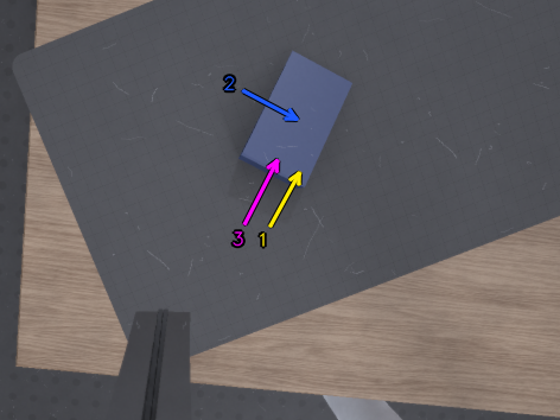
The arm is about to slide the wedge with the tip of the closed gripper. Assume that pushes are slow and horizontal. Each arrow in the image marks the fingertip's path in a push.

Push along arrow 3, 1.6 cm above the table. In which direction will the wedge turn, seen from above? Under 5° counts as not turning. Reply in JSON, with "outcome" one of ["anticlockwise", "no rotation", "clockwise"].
{"outcome": "no rotation"}
